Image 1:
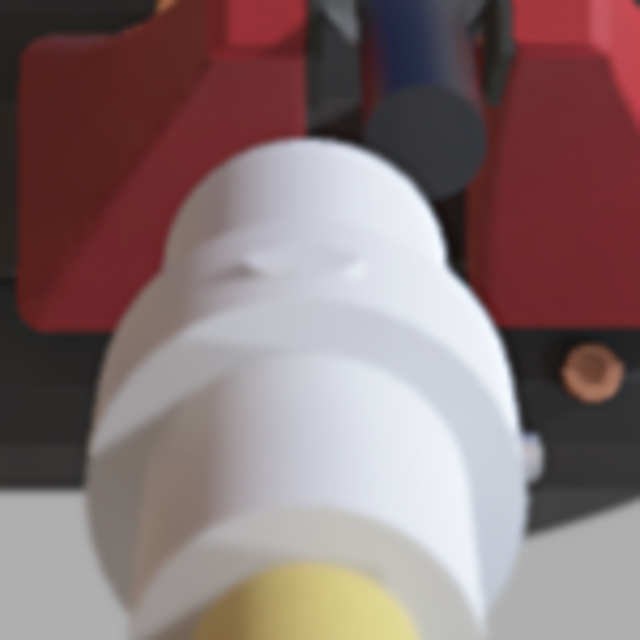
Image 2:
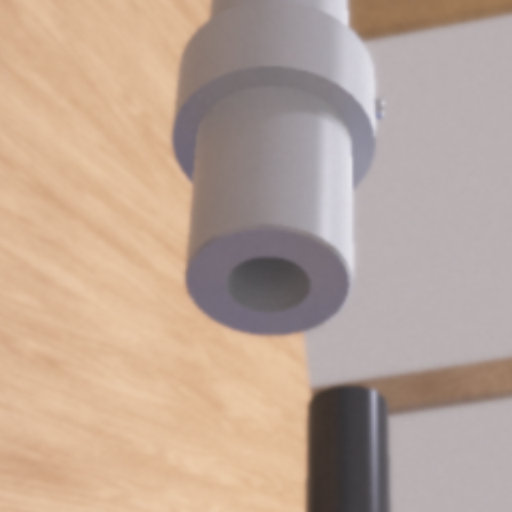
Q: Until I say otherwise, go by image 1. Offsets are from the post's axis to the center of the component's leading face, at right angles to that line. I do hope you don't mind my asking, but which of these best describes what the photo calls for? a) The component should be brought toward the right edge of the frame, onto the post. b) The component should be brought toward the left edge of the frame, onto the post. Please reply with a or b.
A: a
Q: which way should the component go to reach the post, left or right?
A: right
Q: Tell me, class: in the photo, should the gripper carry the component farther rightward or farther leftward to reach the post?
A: It should carry it farther rightward.
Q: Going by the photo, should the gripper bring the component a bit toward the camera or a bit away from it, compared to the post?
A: A bit toward the camera, 2.6 mm.
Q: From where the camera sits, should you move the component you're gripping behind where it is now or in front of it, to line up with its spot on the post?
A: In front
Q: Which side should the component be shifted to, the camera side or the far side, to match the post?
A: The camera side, 2.6 mm.
